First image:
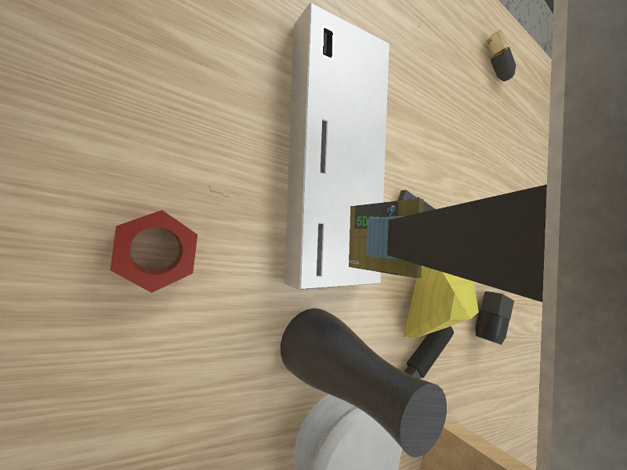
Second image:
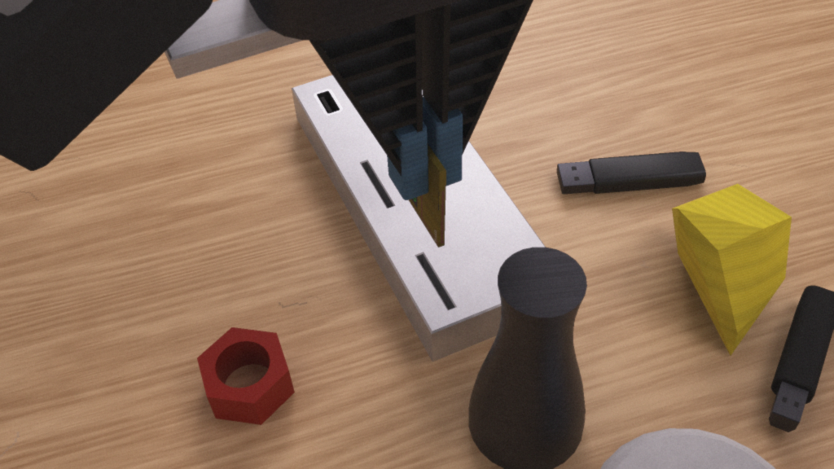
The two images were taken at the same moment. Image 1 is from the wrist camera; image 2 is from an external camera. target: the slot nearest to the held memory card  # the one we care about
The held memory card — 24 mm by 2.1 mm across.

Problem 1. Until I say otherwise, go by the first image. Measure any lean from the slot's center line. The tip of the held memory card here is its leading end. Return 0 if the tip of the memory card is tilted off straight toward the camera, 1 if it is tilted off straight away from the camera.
0

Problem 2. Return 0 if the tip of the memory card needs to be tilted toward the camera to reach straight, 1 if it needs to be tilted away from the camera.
1

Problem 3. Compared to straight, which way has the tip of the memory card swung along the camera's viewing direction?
Toward the camera

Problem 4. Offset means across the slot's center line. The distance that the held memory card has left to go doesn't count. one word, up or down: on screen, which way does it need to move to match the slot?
down
